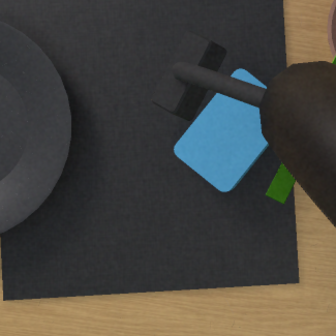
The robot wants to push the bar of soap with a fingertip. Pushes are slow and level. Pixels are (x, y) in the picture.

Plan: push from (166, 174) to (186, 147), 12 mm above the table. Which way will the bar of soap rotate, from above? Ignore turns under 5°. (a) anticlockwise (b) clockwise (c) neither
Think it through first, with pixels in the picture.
In the picture, it goes mostly up.
The center of mass is at (234, 130).
The push's line passes left of the center of mass.
Pushing up, left of the center of mass, turns it clockwise.
Answer: b
